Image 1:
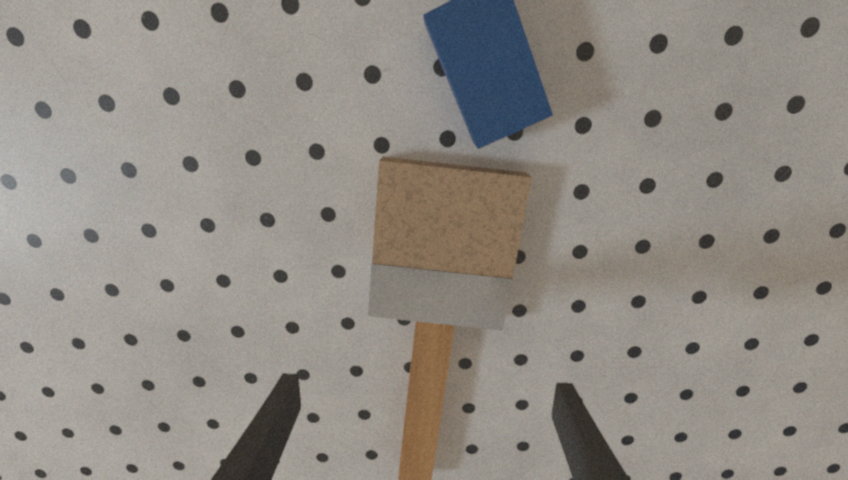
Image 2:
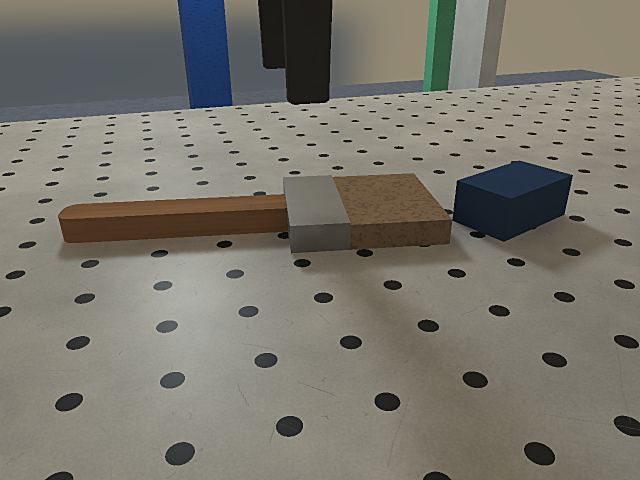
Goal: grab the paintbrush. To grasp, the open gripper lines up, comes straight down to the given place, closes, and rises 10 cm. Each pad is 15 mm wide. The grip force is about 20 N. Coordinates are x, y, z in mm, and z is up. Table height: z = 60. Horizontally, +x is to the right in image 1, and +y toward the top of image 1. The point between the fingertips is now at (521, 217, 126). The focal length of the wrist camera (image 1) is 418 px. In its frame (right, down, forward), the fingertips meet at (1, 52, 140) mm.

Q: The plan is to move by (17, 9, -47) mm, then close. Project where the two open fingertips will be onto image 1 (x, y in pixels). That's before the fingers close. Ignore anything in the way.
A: (370, 300) and (566, 306)

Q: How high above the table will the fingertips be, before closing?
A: 19 mm

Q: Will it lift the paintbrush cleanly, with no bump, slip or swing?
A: No
